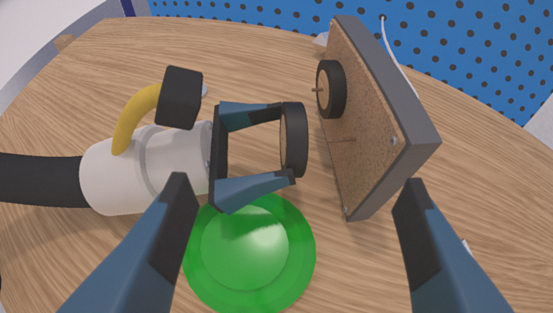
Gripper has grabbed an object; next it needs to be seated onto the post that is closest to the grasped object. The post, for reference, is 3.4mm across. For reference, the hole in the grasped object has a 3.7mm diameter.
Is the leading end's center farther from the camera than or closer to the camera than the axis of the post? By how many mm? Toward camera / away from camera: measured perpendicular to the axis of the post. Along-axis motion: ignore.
Unclear from this view: probably between 11.0 mm closer and 0.0 mm. A closer look or another angle would help.
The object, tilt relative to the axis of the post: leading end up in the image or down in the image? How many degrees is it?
down, 4 deg
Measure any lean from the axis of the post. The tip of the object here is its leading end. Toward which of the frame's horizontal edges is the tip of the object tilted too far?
Toward the bottom edge
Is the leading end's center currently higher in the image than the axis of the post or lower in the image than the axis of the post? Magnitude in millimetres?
higher, 2.2 mm
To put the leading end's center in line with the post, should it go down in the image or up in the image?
down
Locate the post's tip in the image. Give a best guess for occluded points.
(326, 140)
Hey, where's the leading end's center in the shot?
(300, 139)
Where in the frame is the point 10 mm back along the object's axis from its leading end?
(287, 139)
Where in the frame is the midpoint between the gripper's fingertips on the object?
(288, 139)
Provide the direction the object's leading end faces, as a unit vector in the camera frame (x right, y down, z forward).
[1.00, -0.02, 0.08]
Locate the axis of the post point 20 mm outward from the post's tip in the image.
(300, 142)
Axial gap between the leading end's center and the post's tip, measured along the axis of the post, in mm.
20.1 mm
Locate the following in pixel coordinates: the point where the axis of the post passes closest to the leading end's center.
(300, 142)
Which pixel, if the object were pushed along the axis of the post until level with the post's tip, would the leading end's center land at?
(327, 137)
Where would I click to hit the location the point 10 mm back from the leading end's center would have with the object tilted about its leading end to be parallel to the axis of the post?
(287, 140)
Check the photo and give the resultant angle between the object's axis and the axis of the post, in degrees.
4 deg
